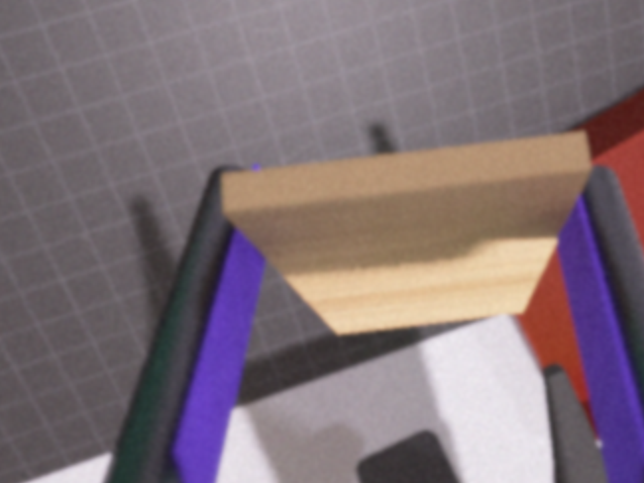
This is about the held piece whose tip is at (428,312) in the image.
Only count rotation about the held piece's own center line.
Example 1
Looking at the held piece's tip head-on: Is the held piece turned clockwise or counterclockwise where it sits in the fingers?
Clockwise
